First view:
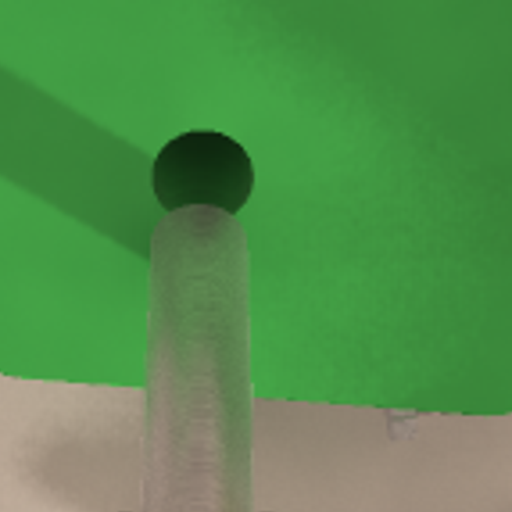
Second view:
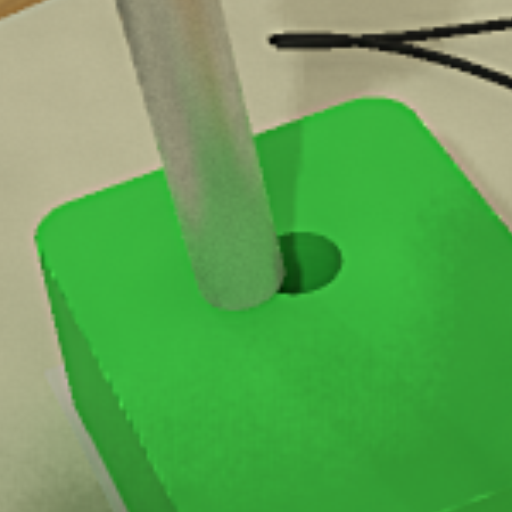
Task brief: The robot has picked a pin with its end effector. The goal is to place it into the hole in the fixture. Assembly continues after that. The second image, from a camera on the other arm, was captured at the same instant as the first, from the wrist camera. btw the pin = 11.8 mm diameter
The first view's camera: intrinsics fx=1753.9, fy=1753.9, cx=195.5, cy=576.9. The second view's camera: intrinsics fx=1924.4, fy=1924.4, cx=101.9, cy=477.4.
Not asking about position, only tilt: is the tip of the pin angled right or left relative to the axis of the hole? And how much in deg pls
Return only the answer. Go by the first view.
0 degrees

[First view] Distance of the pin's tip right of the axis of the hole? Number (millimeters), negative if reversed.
-0.5

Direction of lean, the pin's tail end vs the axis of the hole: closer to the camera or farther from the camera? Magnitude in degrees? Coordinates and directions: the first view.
farther, 6 degrees

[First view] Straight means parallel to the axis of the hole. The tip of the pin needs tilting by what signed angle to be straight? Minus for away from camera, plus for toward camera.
-6°

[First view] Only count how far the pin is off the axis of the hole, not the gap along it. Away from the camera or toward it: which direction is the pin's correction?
Toward the camera.

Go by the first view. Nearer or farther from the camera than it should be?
farther
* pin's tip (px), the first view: [199, 245]
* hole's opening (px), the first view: [202, 177]
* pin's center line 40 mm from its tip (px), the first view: [197, 462]
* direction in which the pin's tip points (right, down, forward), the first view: [0.01, -0.70, 0.71]
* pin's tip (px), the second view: [240, 277]
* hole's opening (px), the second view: [296, 262]
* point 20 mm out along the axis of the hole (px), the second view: [285, 148]
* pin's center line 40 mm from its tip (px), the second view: [179, 45]
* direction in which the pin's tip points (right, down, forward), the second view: [0.23, 0.60, 0.76]
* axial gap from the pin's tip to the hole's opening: 1.5 mm
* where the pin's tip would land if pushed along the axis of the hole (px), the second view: [241, 285]
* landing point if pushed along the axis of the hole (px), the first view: [199, 239]
